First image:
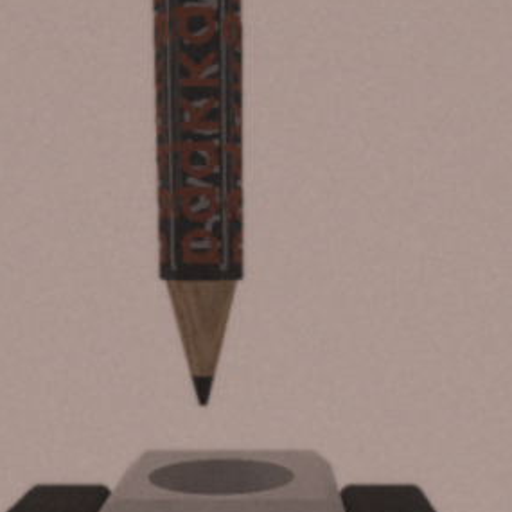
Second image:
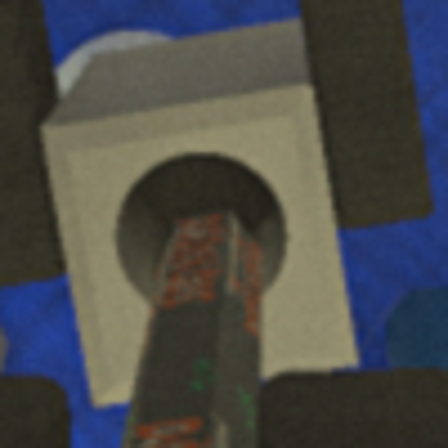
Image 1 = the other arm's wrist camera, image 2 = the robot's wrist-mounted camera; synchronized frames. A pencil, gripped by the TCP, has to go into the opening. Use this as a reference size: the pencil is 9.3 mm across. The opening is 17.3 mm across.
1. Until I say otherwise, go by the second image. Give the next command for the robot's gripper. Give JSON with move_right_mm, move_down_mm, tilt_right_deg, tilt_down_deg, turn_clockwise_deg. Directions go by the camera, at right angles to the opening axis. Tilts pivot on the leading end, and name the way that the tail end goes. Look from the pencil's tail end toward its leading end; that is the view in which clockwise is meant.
{"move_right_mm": -1.5, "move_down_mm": 2.6, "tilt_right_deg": 0, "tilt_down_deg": 0, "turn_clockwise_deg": 0}
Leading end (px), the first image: (203, 405)
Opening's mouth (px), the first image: (221, 475)
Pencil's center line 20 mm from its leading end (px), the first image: (200, 225)
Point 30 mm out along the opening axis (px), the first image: (218, 214)
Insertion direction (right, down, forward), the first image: [0.00, 0.98, 0.20]
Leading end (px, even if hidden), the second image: (214, 228)
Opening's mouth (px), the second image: (201, 237)
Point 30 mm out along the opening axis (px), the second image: (192, 303)
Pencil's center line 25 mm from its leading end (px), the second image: (208, 283)
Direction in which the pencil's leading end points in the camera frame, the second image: [0.02, -0.21, 0.98]
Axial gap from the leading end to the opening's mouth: 9 mm
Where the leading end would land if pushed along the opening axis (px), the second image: (216, 211)
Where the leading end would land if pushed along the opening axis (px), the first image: (204, 480)
